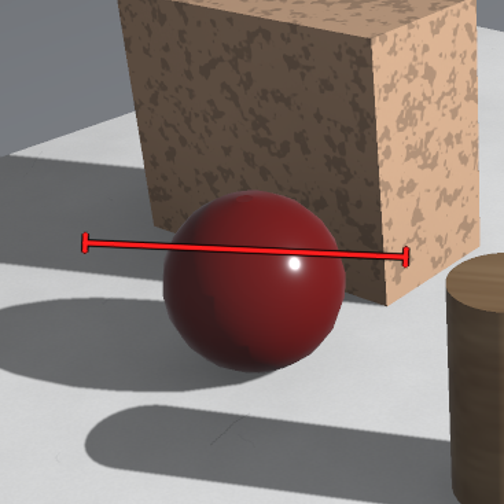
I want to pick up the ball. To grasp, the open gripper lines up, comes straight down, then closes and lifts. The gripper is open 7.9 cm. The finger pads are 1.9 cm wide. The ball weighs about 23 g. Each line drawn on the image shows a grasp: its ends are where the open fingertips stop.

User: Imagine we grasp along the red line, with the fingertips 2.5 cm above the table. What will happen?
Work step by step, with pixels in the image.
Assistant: Open fingertips: (85, 242) and (405, 257)
Way in: clear.
The fingers overlap it by 1.7 cm from their tips.
Width at the pads: 4.0 cm
Once gripped, the pads press on it about 10° from head-on.
Weight: about 23 g
Center of mass: (254, 282), 0.8 cm horizontally from the middle of where it's gripped
The pads can hold that.
Answer: It's held firmly, and lifts cleanly.
